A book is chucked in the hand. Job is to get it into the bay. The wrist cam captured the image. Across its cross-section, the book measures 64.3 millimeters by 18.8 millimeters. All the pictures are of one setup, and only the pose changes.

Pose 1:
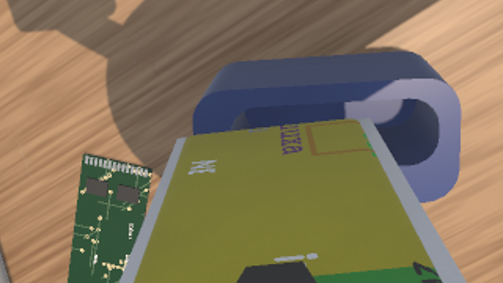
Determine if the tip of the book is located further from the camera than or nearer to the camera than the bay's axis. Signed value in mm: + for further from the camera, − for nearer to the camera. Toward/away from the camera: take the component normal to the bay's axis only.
4.4
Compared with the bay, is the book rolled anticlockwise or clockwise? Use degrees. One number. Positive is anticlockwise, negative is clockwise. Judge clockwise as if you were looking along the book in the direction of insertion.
2
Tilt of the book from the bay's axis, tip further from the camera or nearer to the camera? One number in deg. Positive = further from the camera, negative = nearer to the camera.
0
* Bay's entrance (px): (333,136)
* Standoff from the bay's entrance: 3.8 mm

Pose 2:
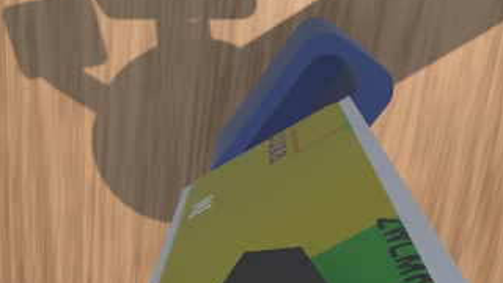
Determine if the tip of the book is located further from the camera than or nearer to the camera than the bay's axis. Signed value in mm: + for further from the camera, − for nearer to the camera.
-5.2
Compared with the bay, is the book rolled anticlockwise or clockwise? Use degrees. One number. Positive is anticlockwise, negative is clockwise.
-24
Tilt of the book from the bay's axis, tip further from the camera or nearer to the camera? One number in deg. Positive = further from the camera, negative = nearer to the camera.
3
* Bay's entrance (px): (295,127)
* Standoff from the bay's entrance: 52.9 mm

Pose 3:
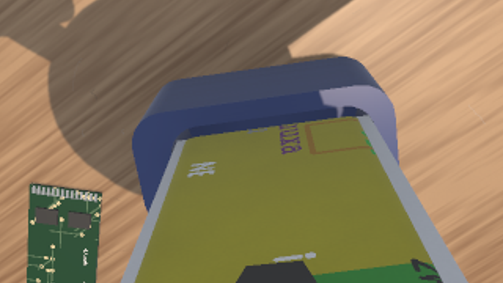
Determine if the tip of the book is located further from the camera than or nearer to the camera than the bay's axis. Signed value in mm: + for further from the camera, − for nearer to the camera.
0.0
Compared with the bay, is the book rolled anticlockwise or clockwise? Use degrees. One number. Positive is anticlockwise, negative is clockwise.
0
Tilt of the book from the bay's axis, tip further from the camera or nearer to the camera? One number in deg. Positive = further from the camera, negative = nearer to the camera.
0
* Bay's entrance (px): (273,149)
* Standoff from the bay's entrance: 2.6 mm

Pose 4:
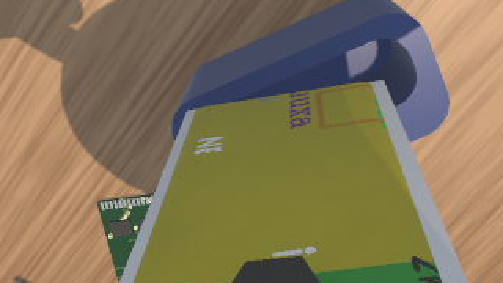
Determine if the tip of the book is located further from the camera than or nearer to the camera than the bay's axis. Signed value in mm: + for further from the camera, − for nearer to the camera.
2.9
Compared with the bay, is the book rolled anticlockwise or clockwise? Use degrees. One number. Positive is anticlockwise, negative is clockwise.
-14
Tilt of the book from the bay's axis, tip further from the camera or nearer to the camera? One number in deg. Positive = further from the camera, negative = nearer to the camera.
-4
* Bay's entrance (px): (312,104)
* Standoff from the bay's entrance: 2.7 mm

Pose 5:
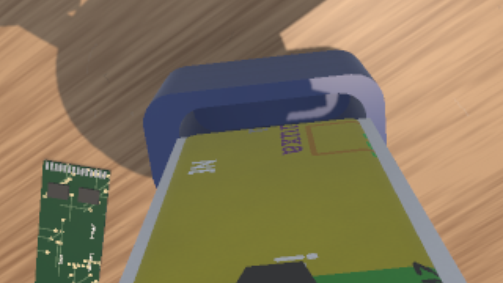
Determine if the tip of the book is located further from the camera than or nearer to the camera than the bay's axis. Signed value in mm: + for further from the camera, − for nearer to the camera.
0.0
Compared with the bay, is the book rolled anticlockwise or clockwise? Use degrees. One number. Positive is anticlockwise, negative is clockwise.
0
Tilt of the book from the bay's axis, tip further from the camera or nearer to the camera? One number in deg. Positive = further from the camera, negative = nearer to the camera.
0
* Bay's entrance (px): (273,130)
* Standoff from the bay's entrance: 22.4 mm

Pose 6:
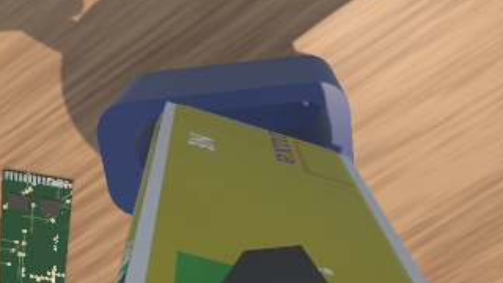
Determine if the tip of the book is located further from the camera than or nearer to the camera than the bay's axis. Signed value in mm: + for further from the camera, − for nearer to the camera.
-0.7
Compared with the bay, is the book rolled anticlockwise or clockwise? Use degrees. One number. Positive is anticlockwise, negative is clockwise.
-26
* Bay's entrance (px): (233,141)
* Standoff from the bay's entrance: 11.3 mm

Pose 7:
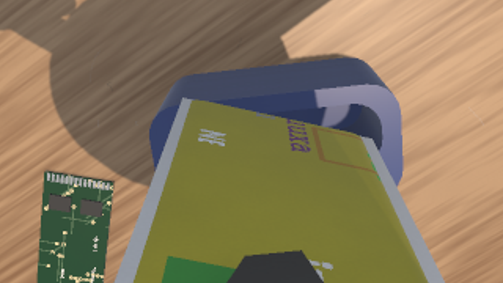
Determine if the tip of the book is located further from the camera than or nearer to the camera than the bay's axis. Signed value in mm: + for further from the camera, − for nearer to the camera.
-5.5
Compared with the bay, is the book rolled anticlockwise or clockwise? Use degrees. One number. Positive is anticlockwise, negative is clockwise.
-19
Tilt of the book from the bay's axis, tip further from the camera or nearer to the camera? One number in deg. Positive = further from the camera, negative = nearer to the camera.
-2
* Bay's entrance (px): (284,143)
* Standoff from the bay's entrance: 12.9 mm

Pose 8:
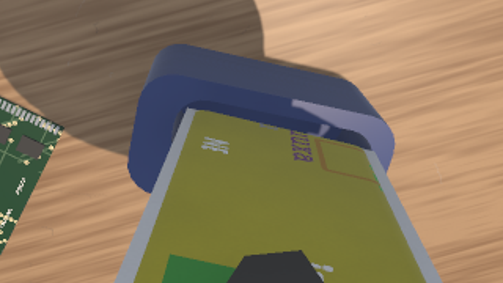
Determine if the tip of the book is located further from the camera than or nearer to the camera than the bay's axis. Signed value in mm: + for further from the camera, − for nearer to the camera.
-0.1
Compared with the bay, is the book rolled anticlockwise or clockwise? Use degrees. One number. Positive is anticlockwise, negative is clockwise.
0
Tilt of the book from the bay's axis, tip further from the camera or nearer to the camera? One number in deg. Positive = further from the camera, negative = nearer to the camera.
3
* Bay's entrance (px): (273,147)
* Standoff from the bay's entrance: 4.7 mm
